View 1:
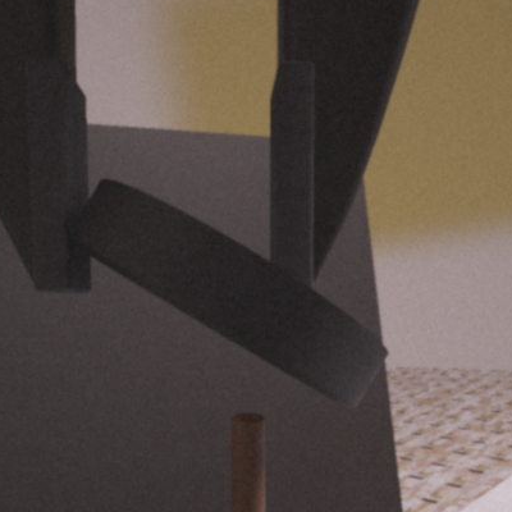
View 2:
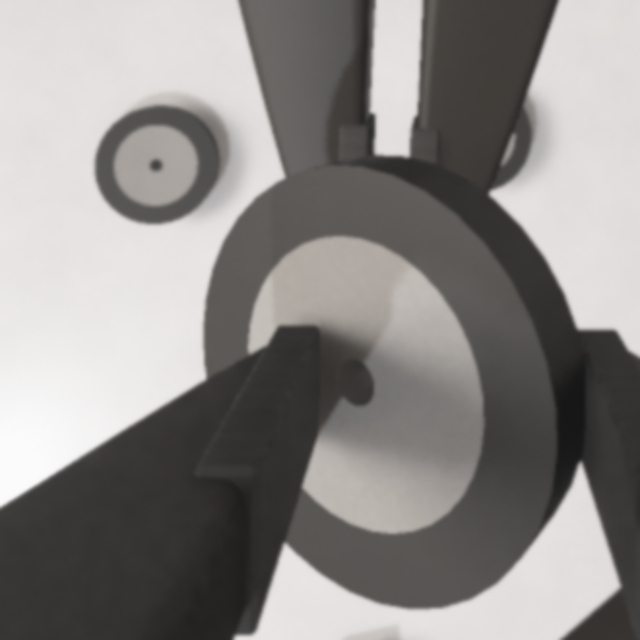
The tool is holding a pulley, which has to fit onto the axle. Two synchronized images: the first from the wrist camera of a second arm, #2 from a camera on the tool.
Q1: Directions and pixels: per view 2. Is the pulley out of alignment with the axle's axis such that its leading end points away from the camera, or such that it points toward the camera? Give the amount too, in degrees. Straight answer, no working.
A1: toward, 12 deg

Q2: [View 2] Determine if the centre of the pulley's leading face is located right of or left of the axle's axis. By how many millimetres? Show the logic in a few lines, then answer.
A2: Leading end at x=402, y=352, axle at x=370, y=296
Gap along the axis ≈ 12.6 mm
Pushed straight on, it lands at x=407, y=320
Its miss has a component of 41.4 px right
Scale that way ≈ 7.54 px/mm
Offset = 41.4 / 7.54 = 5.5 mm
Answer: right, 5.5 mm

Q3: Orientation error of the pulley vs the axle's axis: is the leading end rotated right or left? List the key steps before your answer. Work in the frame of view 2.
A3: Leading end at x=402, y=352
10 mm back along its center line: x=350, y=385
If it were straight, that would be at x=397, y=385
The difference has a component of 46.1 px left
At about 9.46 px/mm, that's 46.1 / 9.46 = 4.9 mm
Its rear end leans asin(4.9 / 10) = 29° that way, so its leading end points right
Answer: right

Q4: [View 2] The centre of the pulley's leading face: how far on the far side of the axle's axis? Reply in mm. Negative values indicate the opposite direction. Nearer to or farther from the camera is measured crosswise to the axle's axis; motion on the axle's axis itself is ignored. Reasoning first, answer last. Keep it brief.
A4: View 2: leading end at x=402, y=352, axle at x=370, y=296
View 1: leading end at x=213, y=327, axle at x=248, y=416
Let g be the gap along the axis, d the offset away from view 2's camera, and s the offset to the right in view 2
s ≈ 5.5 mm
In view 2 it looks 4.8 mm out along the axis: 0.27 g + 0.96 d - 0.09 s = 4.8
In view 1 it looks 12.9 mm out along the axis: 0.97 g + 0.24 d + 0.04 s = 12.9
Solving: g = 12.6 mm, d = 2.0 mm
Answer: 2.0
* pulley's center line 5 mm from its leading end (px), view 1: x=231, y=298
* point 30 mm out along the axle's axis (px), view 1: x=248, y=201
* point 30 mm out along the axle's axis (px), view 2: x=342, y=381
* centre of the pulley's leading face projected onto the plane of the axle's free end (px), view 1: x=214, y=411

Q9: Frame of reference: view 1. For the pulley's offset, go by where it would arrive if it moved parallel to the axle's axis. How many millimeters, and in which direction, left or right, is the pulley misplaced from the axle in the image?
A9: 5.0 mm, left

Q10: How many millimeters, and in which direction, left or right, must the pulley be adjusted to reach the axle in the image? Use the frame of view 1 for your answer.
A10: 5.0 mm, right
